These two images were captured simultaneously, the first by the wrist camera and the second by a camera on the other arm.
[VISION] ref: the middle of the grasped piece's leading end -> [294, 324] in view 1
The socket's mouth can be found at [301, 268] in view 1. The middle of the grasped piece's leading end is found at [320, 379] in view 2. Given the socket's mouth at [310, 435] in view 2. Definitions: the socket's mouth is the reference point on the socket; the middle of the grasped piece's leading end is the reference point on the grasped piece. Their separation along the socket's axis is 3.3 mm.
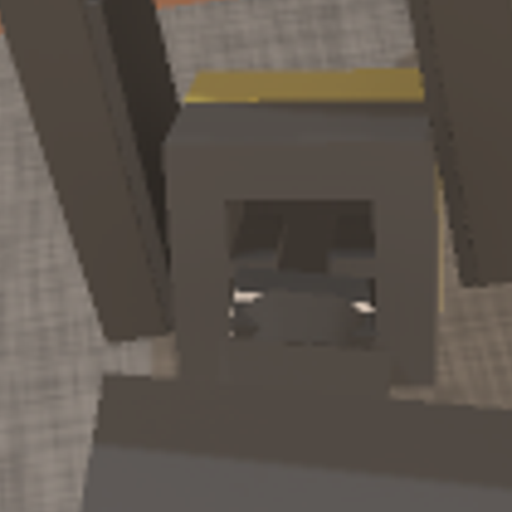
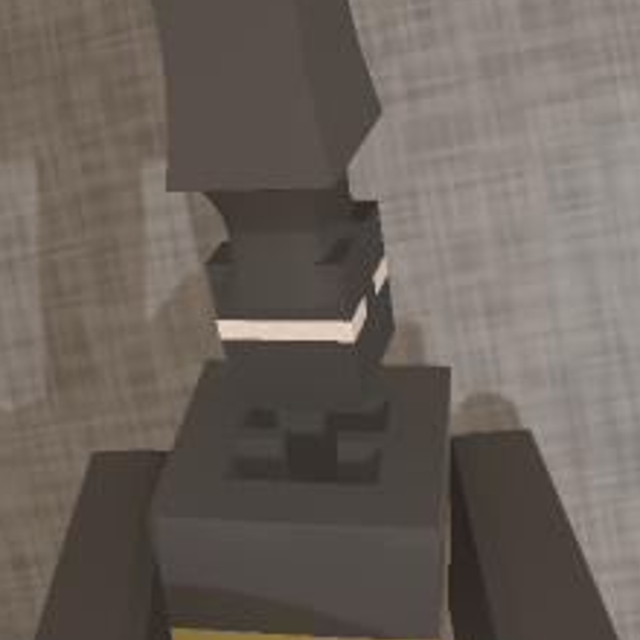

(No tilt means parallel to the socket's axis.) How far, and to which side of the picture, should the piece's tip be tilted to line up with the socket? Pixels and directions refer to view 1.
6° to the right
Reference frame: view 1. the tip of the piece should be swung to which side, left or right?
right
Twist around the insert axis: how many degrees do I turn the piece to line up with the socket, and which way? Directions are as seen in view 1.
9°, counterclockwise
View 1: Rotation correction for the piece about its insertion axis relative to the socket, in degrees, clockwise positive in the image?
-9
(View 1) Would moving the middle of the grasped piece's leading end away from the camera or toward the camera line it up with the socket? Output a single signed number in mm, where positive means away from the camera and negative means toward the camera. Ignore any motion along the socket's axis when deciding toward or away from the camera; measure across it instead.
-4.3
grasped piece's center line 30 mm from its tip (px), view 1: [299, 471]
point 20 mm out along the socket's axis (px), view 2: [296, 241]
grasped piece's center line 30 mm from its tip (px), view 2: [266, 74]
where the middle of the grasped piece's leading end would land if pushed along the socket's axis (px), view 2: [322, 409]
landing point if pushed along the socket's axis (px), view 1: [297, 310]
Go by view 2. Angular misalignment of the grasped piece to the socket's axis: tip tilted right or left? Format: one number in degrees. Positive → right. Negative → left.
6
